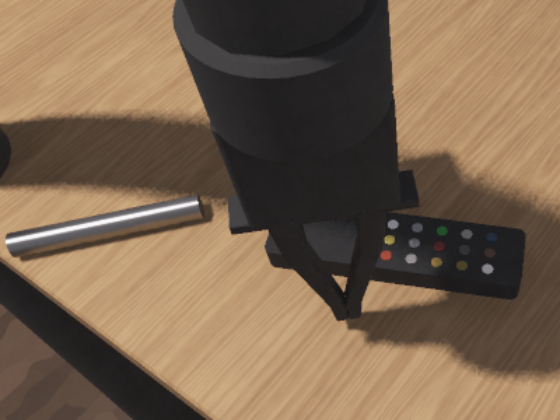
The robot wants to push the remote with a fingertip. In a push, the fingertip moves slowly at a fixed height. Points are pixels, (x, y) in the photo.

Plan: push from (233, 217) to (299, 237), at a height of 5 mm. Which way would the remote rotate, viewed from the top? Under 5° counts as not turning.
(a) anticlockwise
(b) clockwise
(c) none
c
